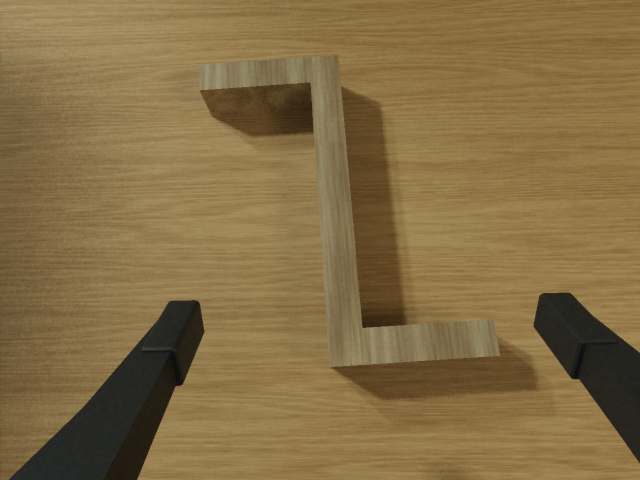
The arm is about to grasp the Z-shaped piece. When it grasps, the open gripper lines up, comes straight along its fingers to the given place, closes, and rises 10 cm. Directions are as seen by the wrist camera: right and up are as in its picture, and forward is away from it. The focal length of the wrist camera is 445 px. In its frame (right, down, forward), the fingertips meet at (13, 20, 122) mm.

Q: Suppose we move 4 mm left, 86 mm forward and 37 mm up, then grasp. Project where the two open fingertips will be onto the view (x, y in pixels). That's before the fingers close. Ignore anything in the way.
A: (241, 206) and (436, 201)

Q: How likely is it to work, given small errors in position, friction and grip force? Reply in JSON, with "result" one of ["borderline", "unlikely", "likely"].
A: {"result": "likely"}

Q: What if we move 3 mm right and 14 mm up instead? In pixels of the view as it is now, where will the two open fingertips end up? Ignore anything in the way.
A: (214, 264) and (547, 257)

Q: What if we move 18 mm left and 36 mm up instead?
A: (137, 184) and (469, 176)

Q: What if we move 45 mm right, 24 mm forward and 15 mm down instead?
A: (357, 350) and (636, 345)

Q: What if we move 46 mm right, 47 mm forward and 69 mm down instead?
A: (355, 475) and (597, 472)
